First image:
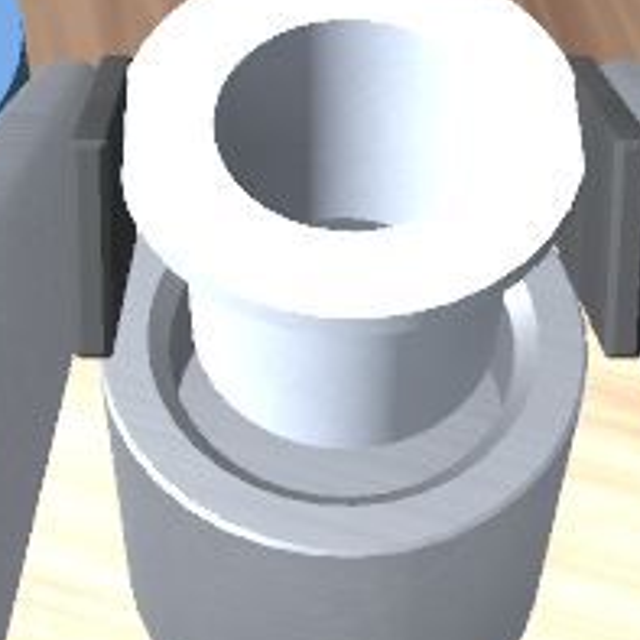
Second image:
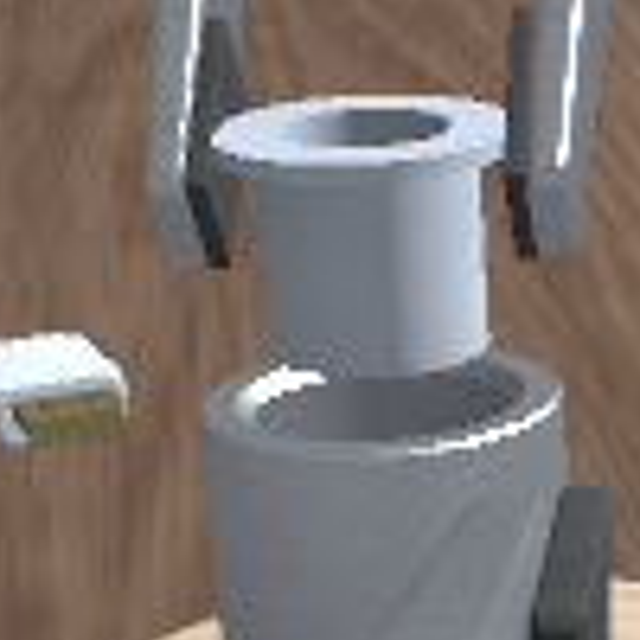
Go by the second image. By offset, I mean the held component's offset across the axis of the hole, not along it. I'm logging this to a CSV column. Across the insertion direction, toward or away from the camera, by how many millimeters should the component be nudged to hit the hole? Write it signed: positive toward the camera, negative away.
2
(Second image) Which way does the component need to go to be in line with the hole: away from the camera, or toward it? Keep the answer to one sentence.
It needs to go toward the camera.
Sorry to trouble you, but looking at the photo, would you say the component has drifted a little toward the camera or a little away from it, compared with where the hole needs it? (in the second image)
away
